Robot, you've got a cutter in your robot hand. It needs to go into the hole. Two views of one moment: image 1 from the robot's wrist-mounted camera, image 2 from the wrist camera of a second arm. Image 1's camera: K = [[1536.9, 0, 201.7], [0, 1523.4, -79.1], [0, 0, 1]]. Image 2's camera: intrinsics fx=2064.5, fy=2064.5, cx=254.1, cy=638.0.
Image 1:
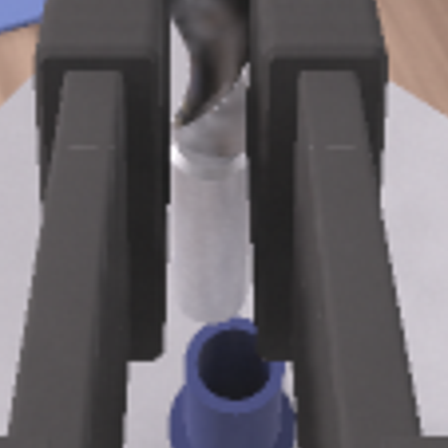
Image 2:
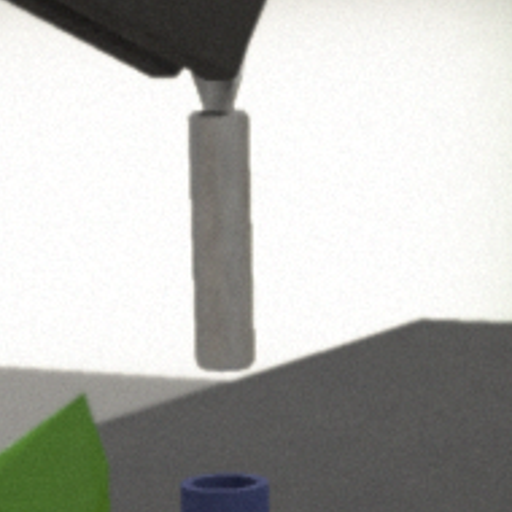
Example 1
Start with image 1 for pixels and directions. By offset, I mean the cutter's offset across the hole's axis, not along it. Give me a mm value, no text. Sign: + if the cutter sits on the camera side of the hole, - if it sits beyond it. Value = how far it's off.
-2.1
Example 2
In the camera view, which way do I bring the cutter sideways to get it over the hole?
To the right
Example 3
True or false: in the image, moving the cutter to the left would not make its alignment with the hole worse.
False
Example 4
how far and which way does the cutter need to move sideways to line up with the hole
2.7 mm right
